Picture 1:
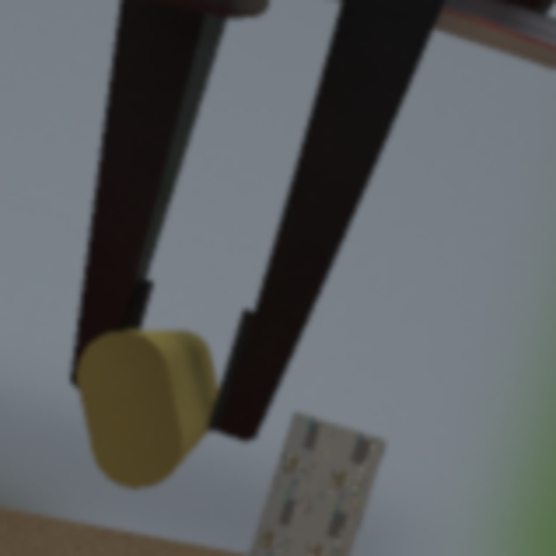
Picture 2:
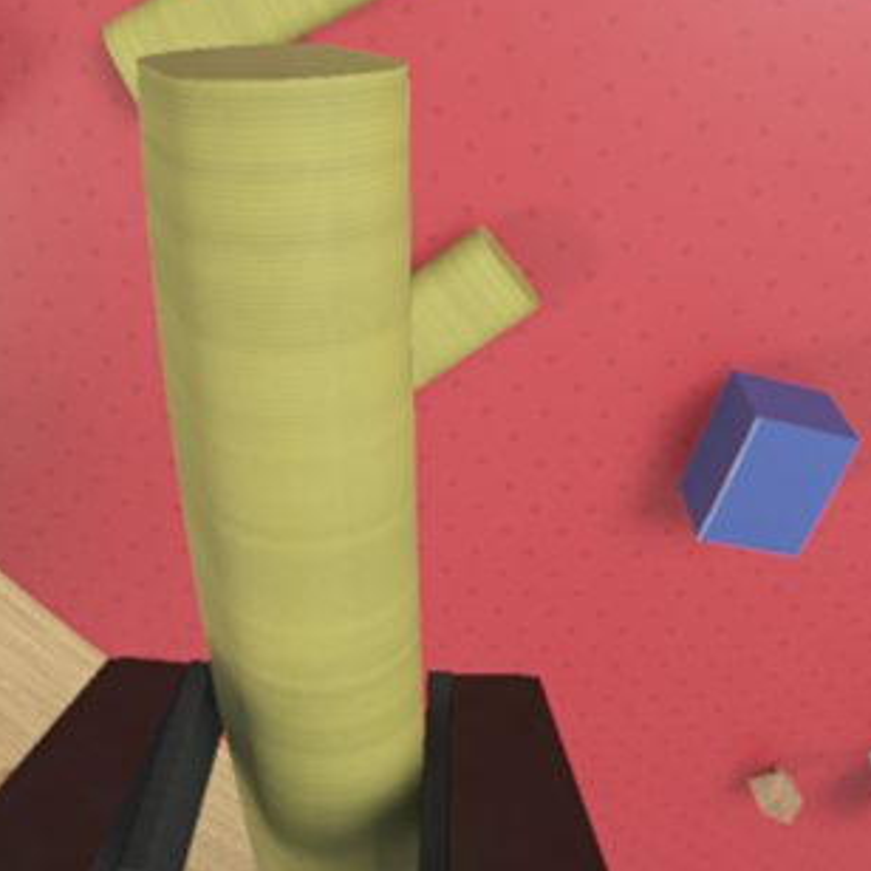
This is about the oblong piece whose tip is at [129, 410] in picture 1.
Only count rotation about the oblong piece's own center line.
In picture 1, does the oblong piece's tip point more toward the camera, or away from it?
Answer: toward

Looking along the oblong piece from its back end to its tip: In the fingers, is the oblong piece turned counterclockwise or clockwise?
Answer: clockwise
